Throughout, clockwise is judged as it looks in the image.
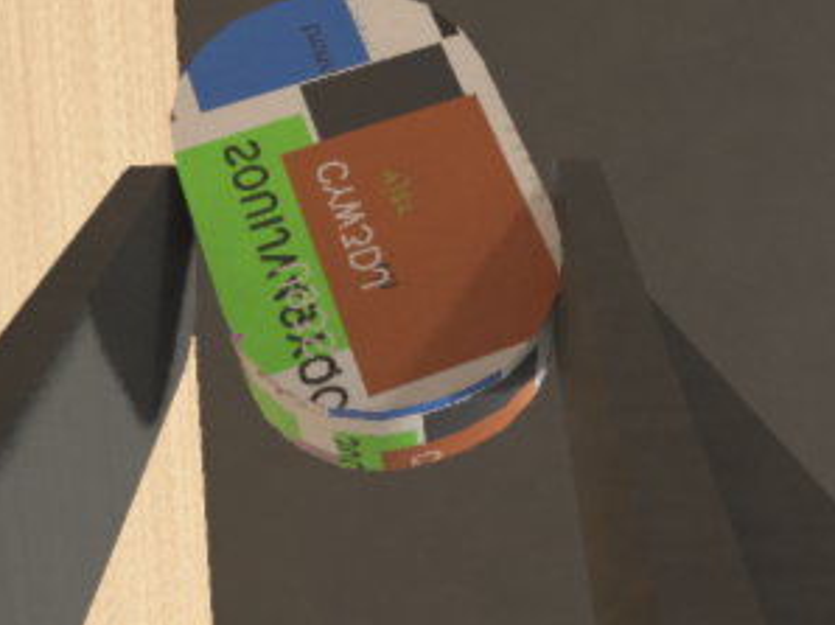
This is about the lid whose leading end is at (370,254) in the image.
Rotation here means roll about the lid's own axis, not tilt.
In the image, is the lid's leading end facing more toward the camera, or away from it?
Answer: Away

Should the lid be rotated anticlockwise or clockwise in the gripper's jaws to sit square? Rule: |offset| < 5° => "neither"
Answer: Clockwise
